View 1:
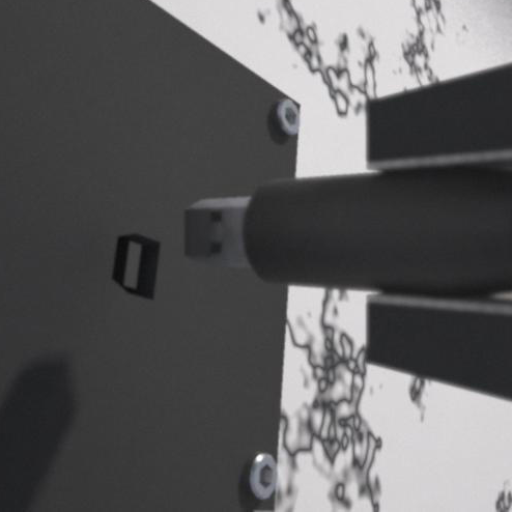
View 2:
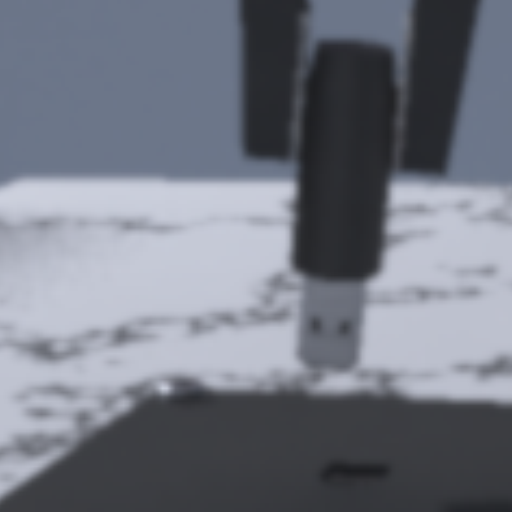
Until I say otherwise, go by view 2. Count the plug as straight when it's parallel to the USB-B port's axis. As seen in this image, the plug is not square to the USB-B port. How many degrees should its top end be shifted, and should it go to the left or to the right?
7 degrees, to the left

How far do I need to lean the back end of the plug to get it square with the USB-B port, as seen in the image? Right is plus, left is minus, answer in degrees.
-7°

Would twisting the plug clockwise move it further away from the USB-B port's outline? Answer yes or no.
No

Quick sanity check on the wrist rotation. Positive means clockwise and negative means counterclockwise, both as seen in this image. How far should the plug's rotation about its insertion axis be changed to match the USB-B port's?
16°

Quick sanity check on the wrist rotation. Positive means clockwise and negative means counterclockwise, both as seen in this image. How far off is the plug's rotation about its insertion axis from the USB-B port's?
-16°

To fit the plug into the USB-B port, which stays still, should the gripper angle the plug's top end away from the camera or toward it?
Angle the top end 4 degrees away from the camera.

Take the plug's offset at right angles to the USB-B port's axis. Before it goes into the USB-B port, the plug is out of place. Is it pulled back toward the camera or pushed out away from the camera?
Pulled back

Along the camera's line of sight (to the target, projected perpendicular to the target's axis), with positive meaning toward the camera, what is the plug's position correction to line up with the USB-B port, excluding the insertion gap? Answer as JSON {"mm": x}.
{"mm": -1.9}

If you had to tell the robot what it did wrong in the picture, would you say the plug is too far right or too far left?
I'd say it's too far left.

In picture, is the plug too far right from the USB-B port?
No

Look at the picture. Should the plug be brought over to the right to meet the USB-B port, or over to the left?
right
